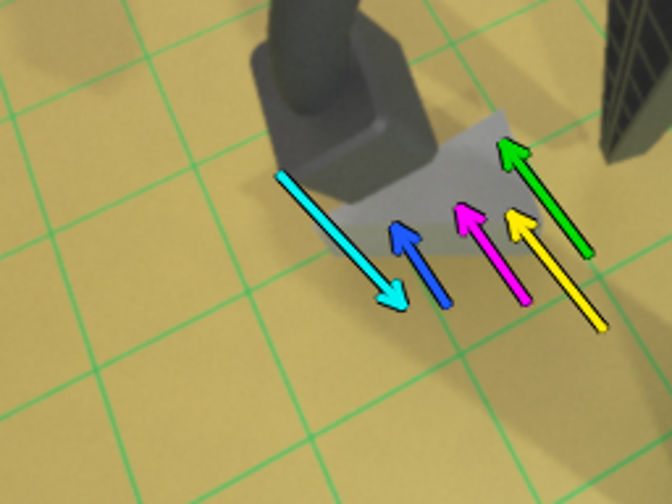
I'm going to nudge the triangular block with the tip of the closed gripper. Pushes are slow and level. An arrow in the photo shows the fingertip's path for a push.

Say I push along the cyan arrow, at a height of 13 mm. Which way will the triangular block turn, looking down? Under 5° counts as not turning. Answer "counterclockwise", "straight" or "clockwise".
counterclockwise
